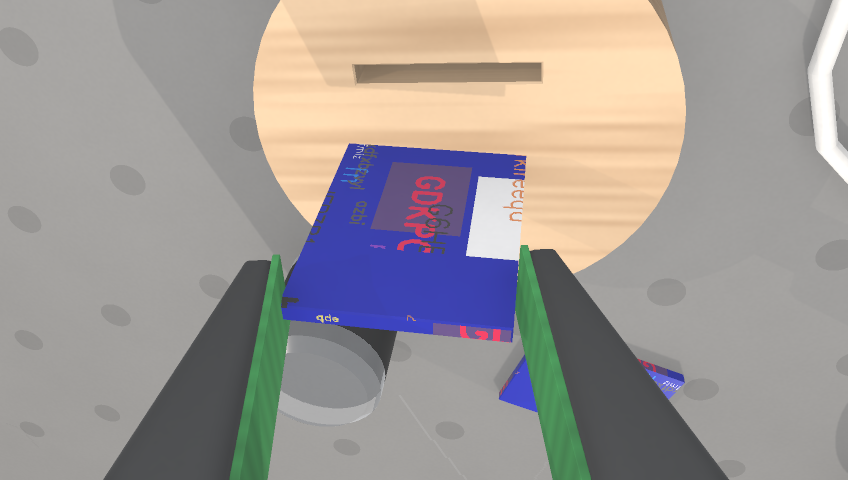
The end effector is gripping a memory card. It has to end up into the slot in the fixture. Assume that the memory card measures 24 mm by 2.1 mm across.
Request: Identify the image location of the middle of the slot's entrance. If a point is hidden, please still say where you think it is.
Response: x=446, y=74
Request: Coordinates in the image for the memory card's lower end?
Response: x=436, y=155
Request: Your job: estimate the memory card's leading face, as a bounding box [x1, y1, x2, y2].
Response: [349, 142, 526, 168]
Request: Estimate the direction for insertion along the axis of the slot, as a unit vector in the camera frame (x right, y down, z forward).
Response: [0.15, -0.63, 0.77]
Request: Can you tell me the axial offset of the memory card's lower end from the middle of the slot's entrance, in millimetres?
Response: 4.1
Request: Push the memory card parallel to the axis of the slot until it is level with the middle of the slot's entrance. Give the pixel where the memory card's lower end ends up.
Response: x=440, y=139
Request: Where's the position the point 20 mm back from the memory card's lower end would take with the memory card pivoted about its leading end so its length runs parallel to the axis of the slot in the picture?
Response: x=412, y=249
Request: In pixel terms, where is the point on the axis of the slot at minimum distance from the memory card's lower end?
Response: x=442, y=88
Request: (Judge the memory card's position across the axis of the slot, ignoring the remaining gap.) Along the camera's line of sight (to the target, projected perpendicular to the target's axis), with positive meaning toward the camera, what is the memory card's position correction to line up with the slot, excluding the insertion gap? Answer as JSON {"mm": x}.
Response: {"mm": 9.9}
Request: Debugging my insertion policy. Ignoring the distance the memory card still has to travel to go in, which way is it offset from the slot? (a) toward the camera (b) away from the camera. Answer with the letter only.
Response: b
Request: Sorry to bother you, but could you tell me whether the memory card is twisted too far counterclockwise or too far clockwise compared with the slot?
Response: Clockwise
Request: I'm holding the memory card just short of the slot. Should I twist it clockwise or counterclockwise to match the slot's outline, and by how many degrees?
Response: Counterclockwise, 4.2 degrees.
